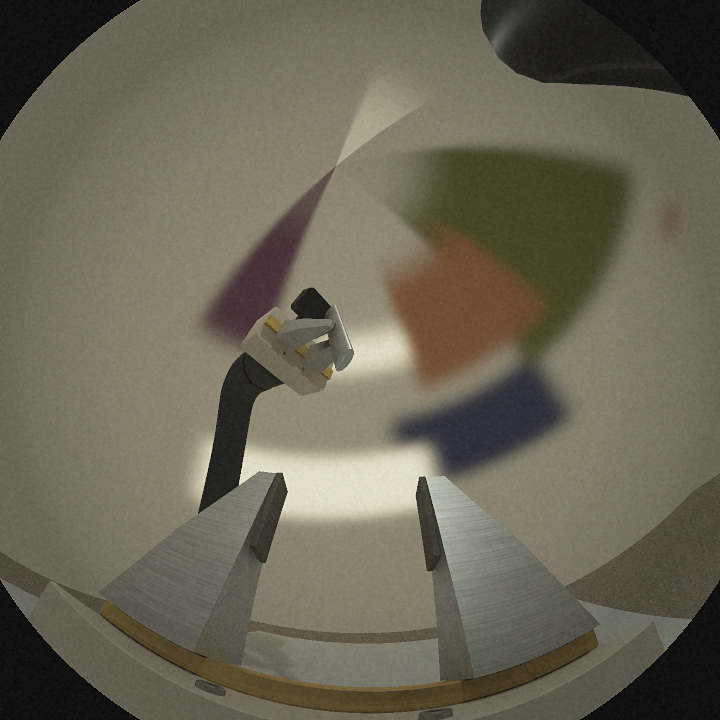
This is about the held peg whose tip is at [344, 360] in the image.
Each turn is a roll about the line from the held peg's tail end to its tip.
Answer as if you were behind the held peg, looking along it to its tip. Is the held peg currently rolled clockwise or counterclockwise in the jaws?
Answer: Clockwise
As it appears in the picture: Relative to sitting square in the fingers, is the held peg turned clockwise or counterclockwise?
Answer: Counterclockwise
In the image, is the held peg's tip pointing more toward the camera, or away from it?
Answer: Toward
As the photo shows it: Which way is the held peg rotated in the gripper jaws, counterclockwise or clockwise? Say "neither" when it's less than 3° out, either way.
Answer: Counterclockwise
